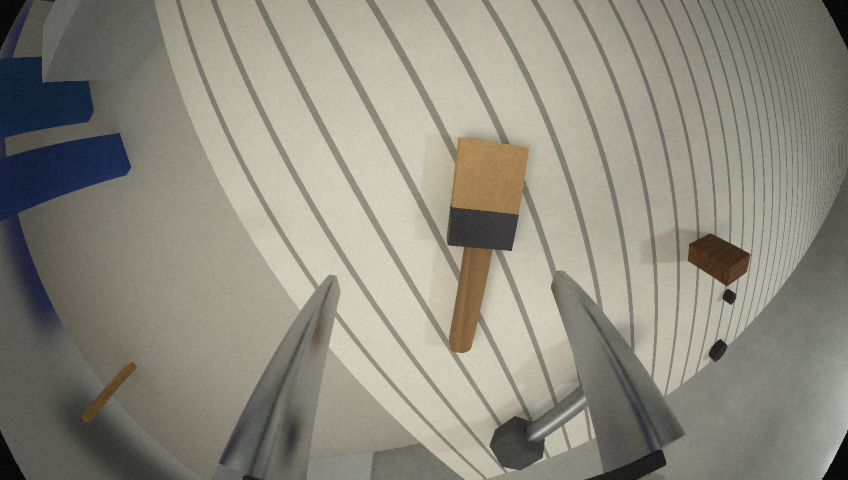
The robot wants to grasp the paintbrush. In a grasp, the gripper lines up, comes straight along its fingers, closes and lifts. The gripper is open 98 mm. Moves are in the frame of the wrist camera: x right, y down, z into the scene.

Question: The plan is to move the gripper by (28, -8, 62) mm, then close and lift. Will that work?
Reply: No

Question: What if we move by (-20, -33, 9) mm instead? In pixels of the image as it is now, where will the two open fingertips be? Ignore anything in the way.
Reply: (305, 212) and (506, 209)

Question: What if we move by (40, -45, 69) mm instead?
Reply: (426, 201) and (560, 202)
